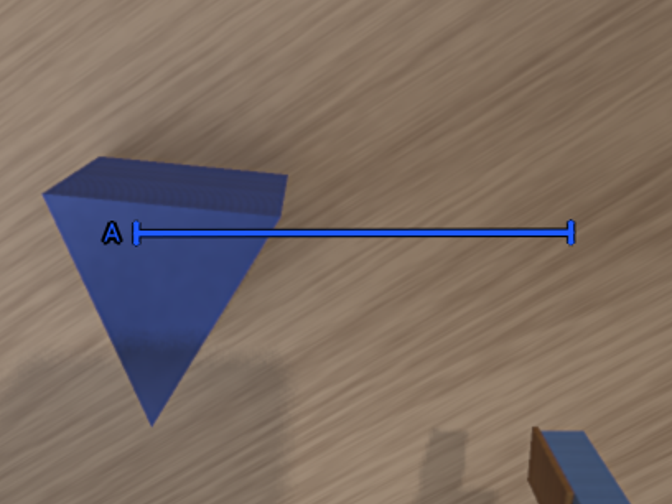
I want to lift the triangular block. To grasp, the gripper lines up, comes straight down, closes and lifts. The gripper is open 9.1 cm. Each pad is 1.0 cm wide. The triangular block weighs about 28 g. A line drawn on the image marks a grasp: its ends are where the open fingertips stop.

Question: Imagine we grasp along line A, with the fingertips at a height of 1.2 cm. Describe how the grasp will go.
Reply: A finger hits the triangular block on the way in.
